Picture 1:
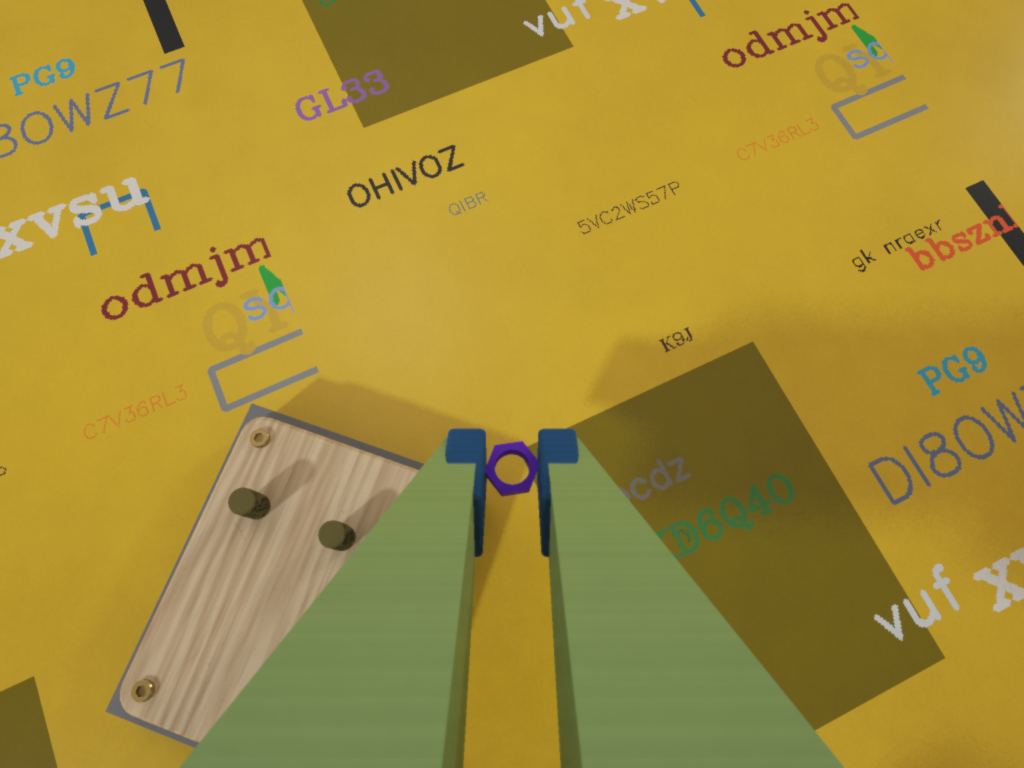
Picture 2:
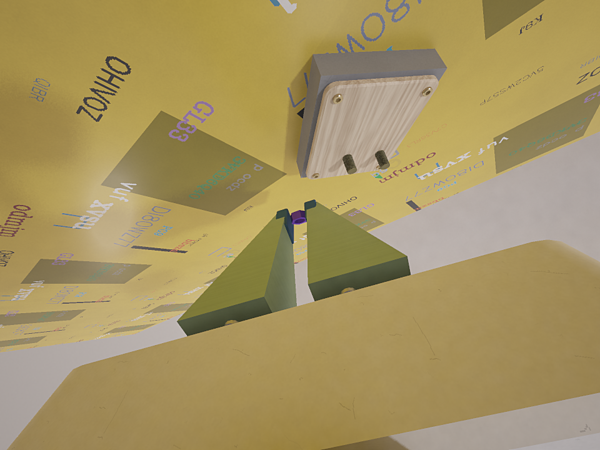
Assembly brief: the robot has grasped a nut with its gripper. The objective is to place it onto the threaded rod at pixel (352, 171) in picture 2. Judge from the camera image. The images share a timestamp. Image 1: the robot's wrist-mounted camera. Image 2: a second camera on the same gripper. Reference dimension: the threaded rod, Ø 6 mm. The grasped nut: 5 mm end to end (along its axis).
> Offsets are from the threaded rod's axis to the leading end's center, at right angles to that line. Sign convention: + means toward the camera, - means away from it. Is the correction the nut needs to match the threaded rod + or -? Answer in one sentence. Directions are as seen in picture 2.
The correction is +.
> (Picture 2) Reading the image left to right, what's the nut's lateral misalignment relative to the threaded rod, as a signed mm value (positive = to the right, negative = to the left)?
-38.0 mm
